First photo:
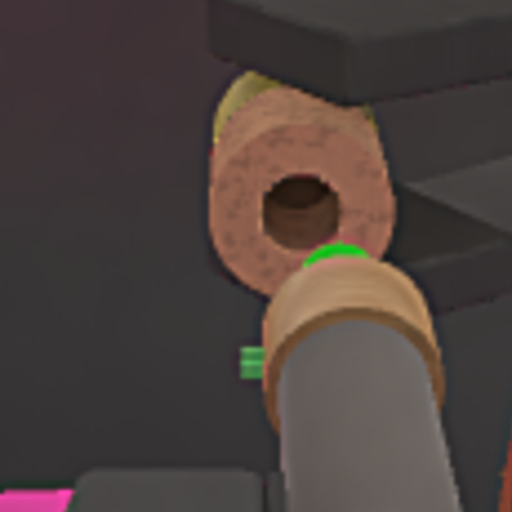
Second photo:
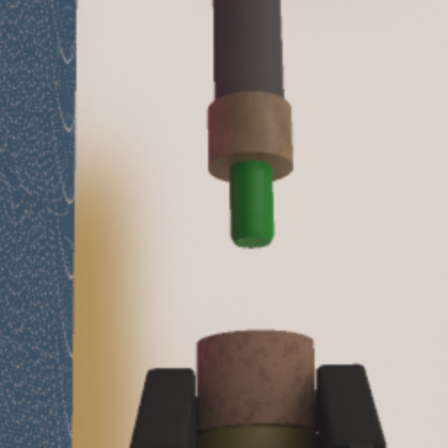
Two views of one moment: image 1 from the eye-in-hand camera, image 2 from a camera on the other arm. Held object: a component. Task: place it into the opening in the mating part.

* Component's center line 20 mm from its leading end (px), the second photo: [249, 119]
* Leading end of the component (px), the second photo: [252, 242]
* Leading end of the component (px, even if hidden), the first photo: [338, 275]
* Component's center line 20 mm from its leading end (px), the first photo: [352, 380]
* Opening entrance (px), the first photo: [301, 215]
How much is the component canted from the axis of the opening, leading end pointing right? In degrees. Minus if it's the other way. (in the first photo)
0
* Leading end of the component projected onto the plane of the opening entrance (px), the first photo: [329, 215]
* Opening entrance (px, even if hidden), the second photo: [254, 343]
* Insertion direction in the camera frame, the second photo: [0.02, 0.95, -0.33]
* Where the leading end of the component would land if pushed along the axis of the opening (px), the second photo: [254, 339]
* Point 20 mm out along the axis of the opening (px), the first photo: [309, 300]
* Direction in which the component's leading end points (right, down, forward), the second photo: [0.02, 0.95, -0.33]
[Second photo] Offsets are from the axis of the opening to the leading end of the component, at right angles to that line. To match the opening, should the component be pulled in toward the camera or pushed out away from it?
Pushed out
